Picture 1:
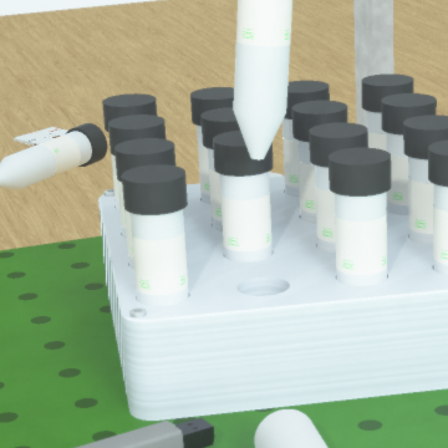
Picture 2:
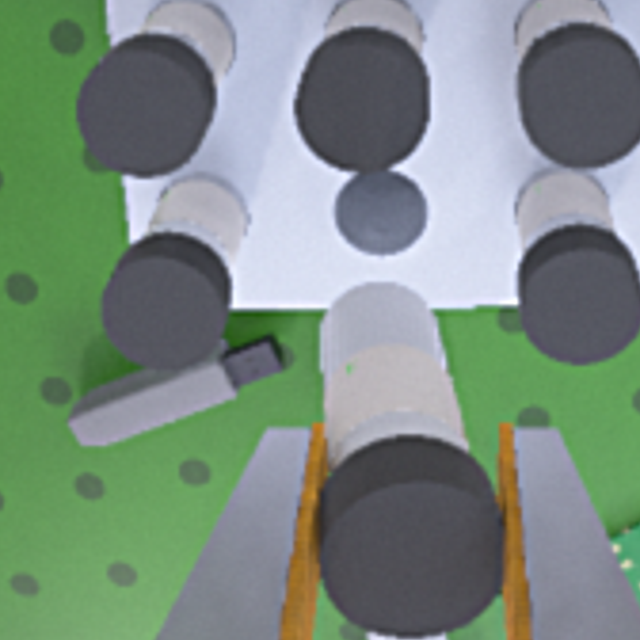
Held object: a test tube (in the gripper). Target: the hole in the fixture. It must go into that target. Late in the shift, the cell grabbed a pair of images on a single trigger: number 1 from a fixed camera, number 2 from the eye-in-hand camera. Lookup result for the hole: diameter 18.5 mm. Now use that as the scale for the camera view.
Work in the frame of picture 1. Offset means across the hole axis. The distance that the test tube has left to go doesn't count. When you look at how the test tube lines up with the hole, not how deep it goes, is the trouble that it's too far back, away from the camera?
Yes
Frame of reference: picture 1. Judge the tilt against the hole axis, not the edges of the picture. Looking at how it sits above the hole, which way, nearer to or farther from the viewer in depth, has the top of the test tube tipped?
Away from the viewer
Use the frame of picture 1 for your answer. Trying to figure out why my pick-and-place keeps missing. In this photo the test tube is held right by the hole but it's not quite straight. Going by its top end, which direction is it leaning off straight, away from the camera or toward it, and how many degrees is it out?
Away from the camera, 4°
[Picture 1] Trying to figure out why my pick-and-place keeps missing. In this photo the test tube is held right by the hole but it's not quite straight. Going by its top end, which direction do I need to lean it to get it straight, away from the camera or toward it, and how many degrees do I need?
Toward the camera, 4°
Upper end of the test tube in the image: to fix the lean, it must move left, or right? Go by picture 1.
left
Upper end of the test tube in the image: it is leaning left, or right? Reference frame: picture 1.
right
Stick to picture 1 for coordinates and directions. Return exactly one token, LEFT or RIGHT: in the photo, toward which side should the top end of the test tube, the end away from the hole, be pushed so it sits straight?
LEFT
